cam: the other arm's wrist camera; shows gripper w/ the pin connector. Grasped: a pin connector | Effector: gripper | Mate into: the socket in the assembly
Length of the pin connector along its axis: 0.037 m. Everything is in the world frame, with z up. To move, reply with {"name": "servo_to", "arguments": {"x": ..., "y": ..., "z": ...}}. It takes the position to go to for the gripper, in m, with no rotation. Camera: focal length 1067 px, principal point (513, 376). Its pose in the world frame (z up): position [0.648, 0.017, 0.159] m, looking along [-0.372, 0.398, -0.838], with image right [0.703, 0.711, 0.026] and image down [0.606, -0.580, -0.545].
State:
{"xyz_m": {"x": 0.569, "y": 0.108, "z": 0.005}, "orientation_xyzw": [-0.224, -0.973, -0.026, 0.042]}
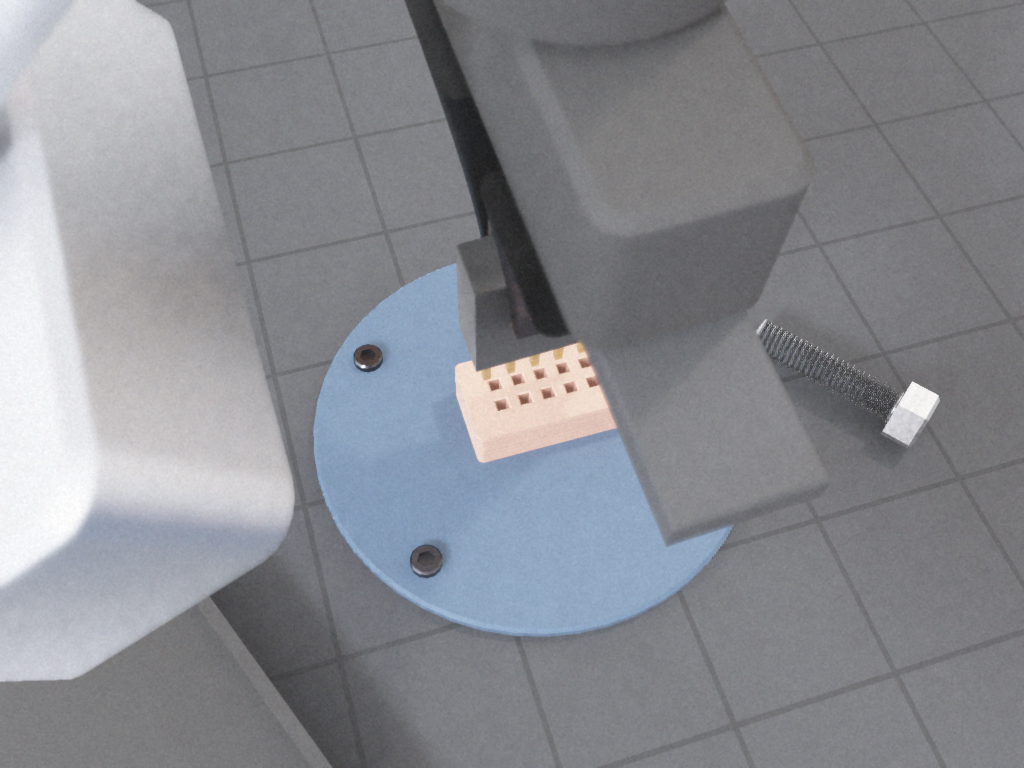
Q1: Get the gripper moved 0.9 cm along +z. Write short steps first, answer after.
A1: Now at {"x": 0.569, "y": 0.108, "z": 0.005}
Move by {"x": 0.000, "y": 0.000, "z": 0.009}
x: 0.569 + 0.000 = 0.569
y: 0.108 + 0.000 = 0.108
z: 0.005 + 0.009 = 0.014
So: {"name": "servo_to", "arguments": {"x": 0.569, "y": 0.108, "z": 0.014}}
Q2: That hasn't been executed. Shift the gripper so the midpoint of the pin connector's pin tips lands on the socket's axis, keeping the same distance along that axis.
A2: {"name": "servo_to", "arguments": {"x": 0.571, "y": 0.111, "z": 0.005}}
